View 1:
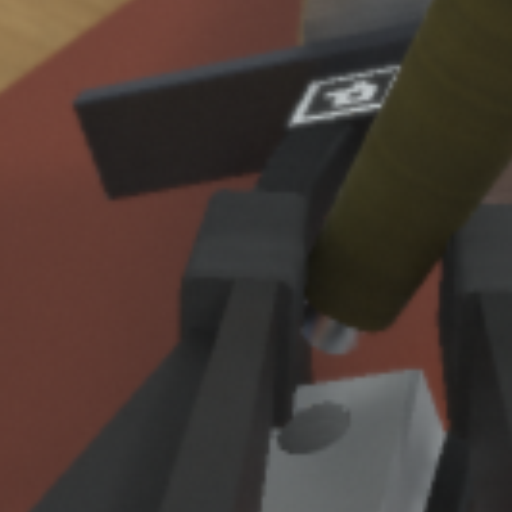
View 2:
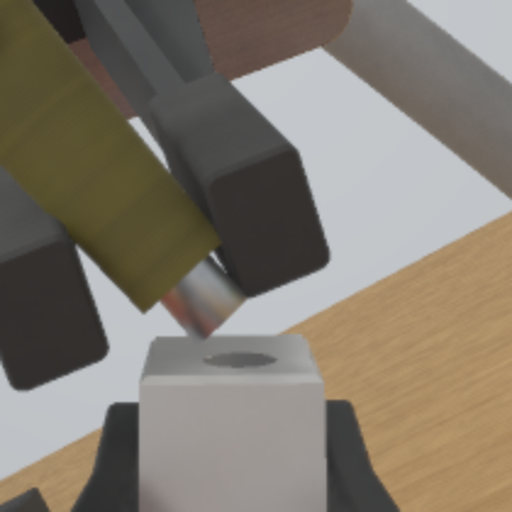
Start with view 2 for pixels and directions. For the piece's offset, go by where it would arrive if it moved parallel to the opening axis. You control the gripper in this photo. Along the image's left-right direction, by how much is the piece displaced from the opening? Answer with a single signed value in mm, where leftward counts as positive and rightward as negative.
+1.5 mm
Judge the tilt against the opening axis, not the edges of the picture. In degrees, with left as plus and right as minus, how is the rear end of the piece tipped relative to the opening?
+41.6°
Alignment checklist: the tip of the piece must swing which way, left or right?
left
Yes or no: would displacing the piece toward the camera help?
No
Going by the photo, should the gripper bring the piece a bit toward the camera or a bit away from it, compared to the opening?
A bit away from the camera, 8.2 mm.
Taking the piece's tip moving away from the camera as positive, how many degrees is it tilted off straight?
-5.9°
